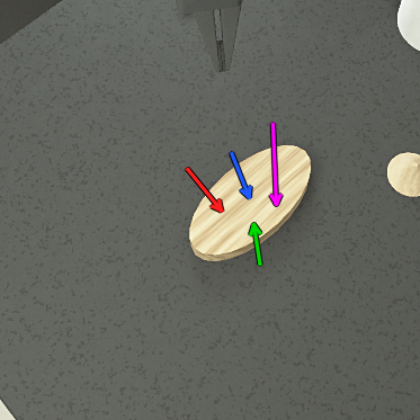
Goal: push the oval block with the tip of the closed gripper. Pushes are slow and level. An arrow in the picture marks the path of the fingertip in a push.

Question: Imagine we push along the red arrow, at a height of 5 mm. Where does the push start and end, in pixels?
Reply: From (187, 169) to (221, 210)

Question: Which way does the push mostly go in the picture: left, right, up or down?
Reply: down

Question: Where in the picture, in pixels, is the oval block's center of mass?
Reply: (251, 201)

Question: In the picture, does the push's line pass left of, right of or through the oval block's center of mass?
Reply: Left of it

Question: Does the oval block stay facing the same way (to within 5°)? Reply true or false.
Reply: false
